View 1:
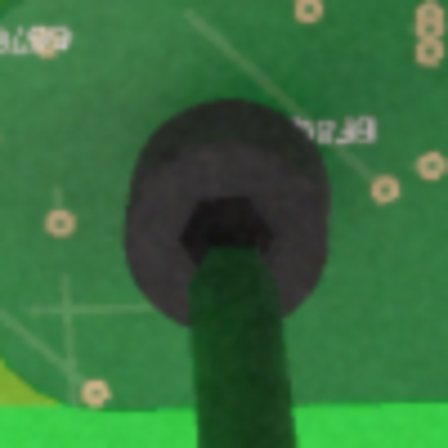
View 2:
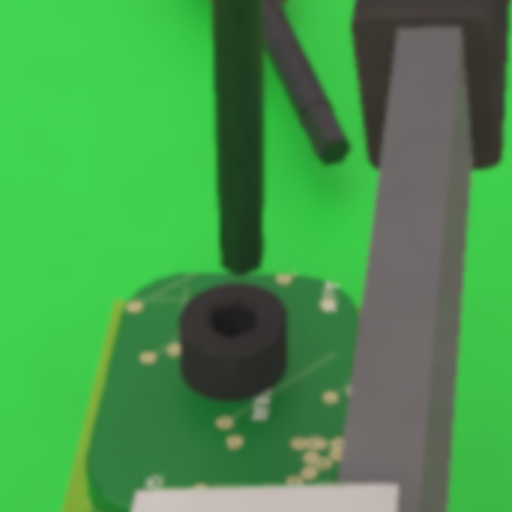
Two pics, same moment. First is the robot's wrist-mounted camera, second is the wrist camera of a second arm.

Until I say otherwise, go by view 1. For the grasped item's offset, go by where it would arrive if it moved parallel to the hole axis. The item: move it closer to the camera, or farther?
Farther
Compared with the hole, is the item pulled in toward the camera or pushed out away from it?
Pulled in
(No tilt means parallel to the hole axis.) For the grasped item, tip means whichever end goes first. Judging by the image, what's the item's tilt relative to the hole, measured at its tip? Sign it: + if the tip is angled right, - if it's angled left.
-4.2°
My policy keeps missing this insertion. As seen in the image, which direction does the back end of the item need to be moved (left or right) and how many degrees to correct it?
Left, 4.2 degrees
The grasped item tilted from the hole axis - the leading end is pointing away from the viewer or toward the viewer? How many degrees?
Away, 0.9°
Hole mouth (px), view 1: [225, 242]
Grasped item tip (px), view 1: [232, 283]
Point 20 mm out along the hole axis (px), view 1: [213, 366]
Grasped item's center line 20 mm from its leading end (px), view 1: [244, 413]
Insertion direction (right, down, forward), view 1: [0.06, -0.57, 0.82]
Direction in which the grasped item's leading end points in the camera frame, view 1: [-0.02, -0.56, 0.83]
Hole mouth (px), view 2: [233, 316]
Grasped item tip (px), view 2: [242, 261]
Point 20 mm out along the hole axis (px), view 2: [231, 196]
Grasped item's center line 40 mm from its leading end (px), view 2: [237, 13]
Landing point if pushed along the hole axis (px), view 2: [243, 321]
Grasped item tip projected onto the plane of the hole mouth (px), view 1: [238, 222]
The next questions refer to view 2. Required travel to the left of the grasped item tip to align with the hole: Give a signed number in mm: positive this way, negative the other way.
1.2
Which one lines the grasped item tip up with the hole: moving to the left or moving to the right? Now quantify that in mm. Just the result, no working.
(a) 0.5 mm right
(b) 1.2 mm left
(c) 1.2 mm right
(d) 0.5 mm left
b
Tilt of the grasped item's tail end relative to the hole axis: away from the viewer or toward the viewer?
Toward
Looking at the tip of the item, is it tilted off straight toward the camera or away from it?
Away
